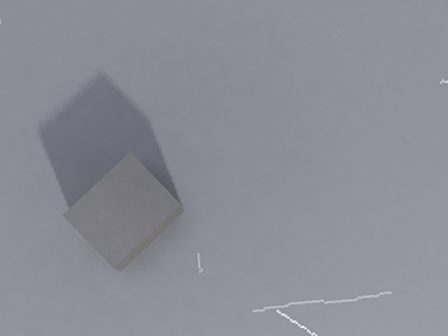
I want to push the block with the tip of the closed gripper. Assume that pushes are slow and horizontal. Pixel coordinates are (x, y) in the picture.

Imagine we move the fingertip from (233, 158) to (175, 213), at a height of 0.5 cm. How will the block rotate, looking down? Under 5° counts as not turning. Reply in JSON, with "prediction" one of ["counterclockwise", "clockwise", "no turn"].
{"prediction": "clockwise"}
